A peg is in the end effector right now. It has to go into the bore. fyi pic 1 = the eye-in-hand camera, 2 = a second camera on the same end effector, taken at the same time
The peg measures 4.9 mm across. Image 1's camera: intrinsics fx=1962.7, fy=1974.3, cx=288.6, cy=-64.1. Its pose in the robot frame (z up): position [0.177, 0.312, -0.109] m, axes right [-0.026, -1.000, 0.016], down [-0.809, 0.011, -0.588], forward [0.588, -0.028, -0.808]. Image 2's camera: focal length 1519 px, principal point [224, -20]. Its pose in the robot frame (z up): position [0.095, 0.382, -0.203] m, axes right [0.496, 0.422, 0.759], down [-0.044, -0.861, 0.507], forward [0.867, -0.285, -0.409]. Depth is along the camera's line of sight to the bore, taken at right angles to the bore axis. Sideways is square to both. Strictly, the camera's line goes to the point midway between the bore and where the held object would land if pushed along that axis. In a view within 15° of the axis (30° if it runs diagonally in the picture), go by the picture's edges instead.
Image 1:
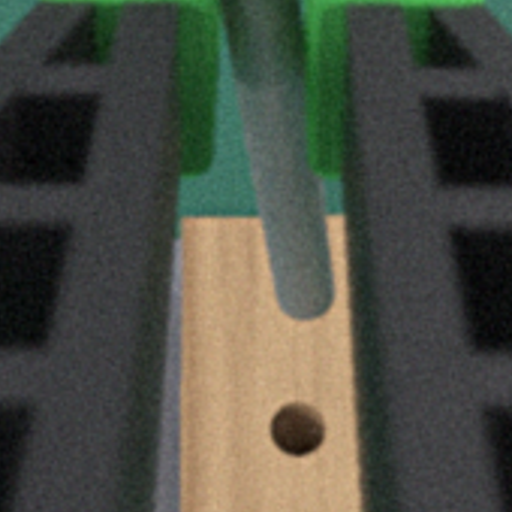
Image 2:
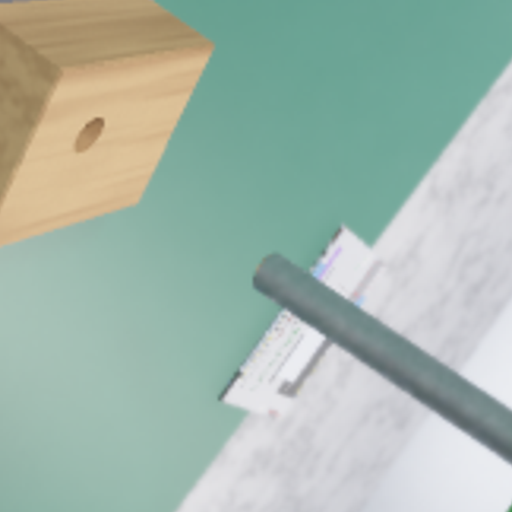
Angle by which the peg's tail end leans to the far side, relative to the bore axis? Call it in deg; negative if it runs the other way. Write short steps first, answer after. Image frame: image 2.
If it were straight, the peg would be seen about 73° from end-on
It's seen about 68° from end-on
Its tail end leans 73 - 68 = 5° to the near side, so its leading end points to the far side
So: -5
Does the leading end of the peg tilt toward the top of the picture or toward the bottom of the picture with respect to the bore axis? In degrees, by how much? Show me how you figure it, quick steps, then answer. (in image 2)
Leading end at [264, 269]
30 mm back along its center line: [485, 419]
If it were straight, that would be at [480, 434]
The difference has a component of 15.0 px toward the top of the picture
At about 9.55 px/mm, that's 15.0 / 9.55 = 1.6 mm
Its tail end leans asin(1.6 / 30) = 3° that way, so its leading end points toward the bottom of the picture
So: 3 degrees down
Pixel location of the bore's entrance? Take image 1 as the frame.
[298, 429]
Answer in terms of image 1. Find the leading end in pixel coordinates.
[305, 294]
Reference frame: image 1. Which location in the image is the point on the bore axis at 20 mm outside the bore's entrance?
[302, 336]
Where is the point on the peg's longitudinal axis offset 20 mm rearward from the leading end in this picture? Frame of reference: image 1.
[288, 186]
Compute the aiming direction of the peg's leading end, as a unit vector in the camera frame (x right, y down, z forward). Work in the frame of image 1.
[0.07, 0.54, 0.84]
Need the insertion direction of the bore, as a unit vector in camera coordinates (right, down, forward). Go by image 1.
[-0.02, 0.59, 0.81]
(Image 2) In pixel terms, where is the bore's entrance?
[89, 135]
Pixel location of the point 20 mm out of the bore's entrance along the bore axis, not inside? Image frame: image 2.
[212, 229]
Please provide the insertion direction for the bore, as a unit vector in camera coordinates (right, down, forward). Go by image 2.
[-0.76, -0.51, 0.41]
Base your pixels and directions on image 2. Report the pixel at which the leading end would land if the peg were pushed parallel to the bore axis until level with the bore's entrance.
[89, 135]
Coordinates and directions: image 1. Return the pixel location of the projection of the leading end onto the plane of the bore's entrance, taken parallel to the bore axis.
[298, 428]
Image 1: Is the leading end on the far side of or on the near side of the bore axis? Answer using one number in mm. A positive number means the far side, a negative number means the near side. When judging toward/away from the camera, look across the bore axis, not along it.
0.1
